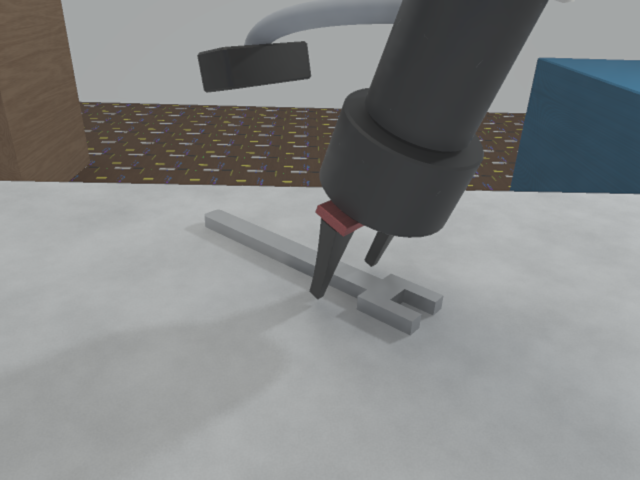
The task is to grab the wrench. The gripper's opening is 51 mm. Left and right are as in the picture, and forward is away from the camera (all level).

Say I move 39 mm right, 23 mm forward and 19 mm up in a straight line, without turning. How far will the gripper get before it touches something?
All the way
